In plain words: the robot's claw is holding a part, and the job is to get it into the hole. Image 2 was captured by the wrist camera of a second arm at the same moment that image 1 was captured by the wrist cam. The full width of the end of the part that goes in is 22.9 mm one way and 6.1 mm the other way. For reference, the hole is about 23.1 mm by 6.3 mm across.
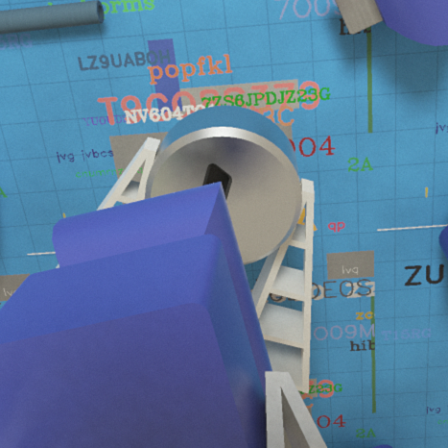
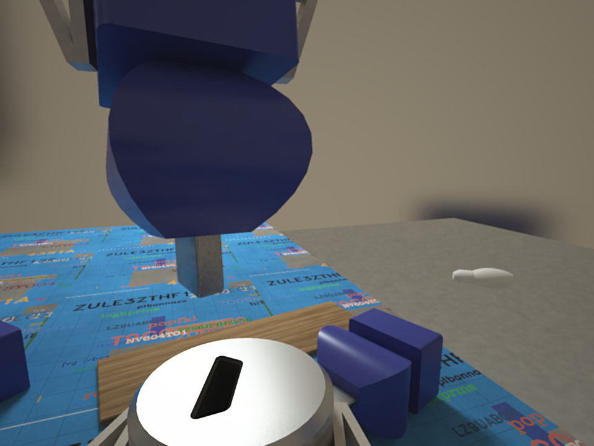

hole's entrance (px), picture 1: (211, 202)
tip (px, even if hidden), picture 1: (190, 249)
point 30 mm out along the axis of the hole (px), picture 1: (202, 263)
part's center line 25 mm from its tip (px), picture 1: (173, 303)
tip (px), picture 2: (200, 287)
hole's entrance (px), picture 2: (221, 382)
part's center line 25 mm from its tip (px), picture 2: (193, 176)
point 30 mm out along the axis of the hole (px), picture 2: (216, 261)
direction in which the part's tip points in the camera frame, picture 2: [0.06, 1.00, 0.03]
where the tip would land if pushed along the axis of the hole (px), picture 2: (204, 384)
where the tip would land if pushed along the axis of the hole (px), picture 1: (199, 201)

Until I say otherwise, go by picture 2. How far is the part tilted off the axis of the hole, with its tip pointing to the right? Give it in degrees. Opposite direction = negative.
+1

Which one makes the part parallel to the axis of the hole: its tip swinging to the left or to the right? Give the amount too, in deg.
left, 1 degree

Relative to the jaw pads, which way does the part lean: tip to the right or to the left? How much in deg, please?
right, 1 degree

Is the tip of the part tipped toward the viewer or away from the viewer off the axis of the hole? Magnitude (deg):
toward, 8 degrees

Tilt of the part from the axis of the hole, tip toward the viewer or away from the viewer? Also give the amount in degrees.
toward, 8 degrees

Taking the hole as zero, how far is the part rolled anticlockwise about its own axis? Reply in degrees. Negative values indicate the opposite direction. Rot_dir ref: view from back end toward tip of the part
+30
